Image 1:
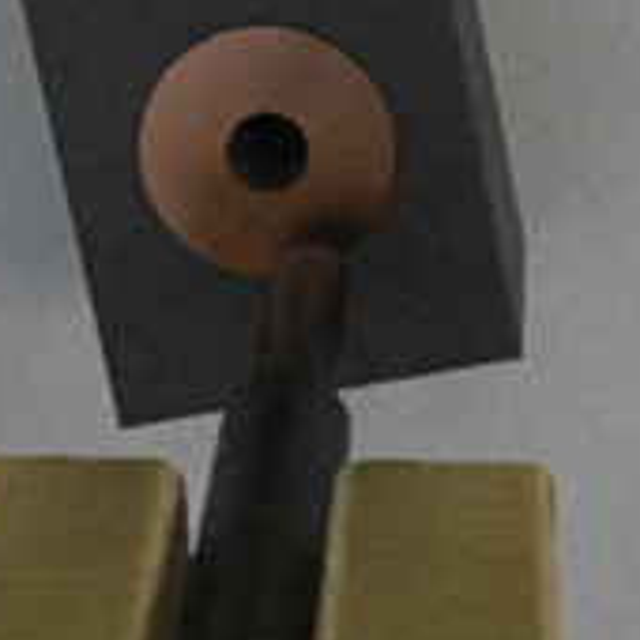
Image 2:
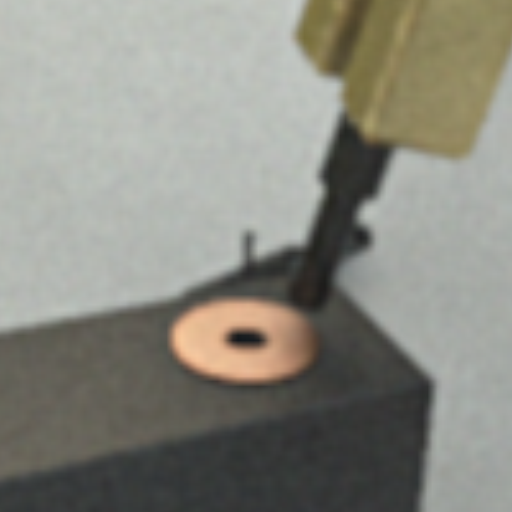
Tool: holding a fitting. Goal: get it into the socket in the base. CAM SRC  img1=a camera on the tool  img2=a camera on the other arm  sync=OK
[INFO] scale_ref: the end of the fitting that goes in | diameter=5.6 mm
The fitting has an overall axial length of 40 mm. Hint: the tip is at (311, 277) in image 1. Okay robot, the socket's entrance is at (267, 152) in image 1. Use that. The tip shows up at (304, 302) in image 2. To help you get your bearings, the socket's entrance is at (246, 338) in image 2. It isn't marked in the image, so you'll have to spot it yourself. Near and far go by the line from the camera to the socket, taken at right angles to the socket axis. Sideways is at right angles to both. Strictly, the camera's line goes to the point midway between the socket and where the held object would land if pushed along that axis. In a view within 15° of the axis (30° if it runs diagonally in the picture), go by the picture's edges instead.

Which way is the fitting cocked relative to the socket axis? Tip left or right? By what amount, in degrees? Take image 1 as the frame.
left, 7°

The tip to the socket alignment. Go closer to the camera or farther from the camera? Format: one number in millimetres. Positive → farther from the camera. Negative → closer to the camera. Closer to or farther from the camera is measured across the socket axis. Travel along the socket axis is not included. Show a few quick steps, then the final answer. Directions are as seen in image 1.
Image 1: tip at (311, 277), socket at (267, 152)
Image 2: tip at (304, 302), socket at (246, 338)
Let g be the gap along the axis, d the offset away from image 1's camera, and s the offset to the right in image 1
s ≈ 6.3 mm
In image 1 it looks 6.4 mm out along the axis: 0.29 g + 0.96 d - 0.07 s = 6.4
In image 2 it looks 5.0 mm out along the axis: 0.86 g - 0.06 d + 0.51 s = 5.0
Solving: g = 2.5 mm, d = 6.4 mm
Answer: -6.4

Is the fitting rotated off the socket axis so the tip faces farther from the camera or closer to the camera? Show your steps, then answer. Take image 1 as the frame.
If it were straight, the fitting would be seen about 19° from end-on
It's seen about 34° from end-on
Its rear end leans 34 - 19 = 15° farther from the camera, so its tip points closer to the camera
Answer: closer
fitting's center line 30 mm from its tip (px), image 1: (263, 573)
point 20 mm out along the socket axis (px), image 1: (224, 235)
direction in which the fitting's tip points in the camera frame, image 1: [0.01, -0.41, 0.91]
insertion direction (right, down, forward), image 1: [0.02, -0.15, 0.99]
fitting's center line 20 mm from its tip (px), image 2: (356, 163)
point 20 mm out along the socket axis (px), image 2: (256, 195)
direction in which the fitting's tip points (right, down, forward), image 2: [-0.34, 0.91, 0.25]
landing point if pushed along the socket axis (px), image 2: (303, 319)
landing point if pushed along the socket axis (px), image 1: (315, 265)

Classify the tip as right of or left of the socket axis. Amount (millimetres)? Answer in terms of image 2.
right, 7.0 mm

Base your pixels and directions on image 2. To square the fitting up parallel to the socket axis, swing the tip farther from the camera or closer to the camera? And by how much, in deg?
farther, 6°
